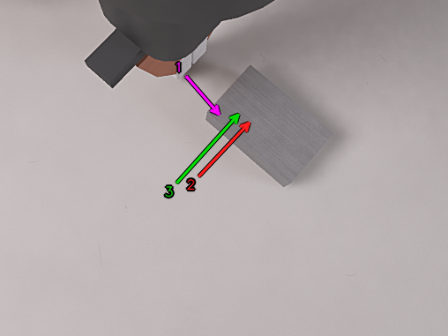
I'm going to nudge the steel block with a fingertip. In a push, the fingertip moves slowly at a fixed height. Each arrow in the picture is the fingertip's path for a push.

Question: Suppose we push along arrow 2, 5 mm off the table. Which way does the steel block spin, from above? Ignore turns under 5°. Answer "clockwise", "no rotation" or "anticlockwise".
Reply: clockwise
